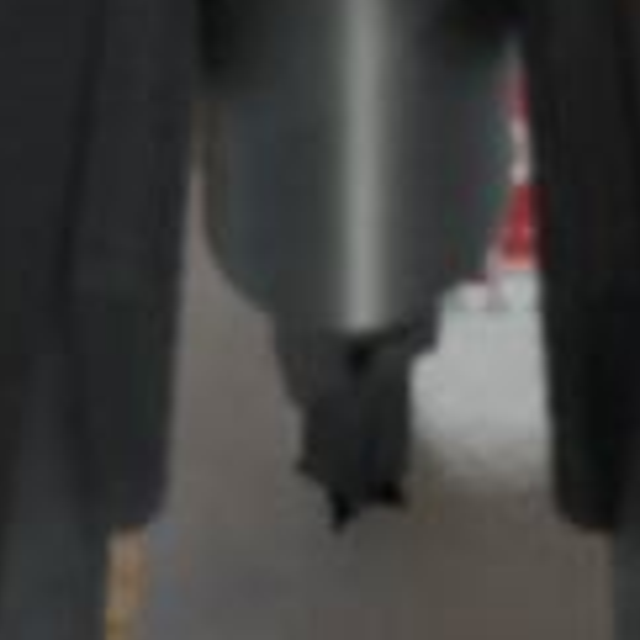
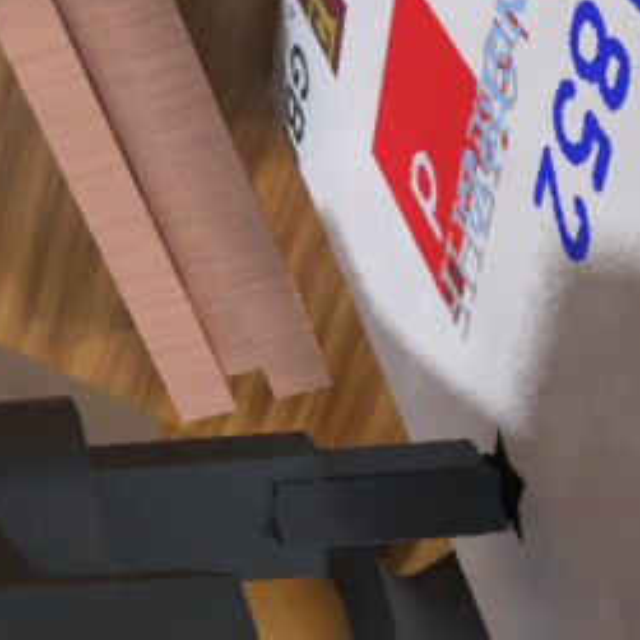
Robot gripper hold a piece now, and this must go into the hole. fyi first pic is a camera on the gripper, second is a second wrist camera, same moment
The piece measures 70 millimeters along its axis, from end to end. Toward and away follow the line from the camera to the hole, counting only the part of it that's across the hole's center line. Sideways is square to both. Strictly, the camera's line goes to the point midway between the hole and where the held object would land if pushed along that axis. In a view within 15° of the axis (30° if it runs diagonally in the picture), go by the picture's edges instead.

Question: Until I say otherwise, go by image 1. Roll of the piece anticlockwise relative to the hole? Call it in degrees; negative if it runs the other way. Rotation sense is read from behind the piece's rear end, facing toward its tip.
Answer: 20
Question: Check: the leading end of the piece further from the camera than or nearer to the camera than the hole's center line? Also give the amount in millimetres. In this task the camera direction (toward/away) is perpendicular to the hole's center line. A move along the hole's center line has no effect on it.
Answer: 0 mm
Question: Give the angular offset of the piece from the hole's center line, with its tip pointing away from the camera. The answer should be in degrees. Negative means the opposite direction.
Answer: 5
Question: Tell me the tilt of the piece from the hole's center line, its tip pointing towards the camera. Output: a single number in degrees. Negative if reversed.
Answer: -5
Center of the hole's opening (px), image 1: (356, 465)
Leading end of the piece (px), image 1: (355, 458)
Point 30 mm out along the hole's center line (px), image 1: (356, 66)
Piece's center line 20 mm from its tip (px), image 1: (357, 240)
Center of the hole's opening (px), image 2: (504, 485)
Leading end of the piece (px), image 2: (487, 490)
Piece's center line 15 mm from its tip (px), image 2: (239, 507)
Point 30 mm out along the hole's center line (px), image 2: (5, 483)
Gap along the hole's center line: 1 mm
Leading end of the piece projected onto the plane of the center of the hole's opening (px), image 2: (505, 490)
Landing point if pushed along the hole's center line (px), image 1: (355, 471)
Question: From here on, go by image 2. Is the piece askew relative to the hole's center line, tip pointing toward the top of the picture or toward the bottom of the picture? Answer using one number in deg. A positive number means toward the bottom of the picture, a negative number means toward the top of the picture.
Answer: -4
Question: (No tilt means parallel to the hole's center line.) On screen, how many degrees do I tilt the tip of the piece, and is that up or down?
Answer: 4°, down
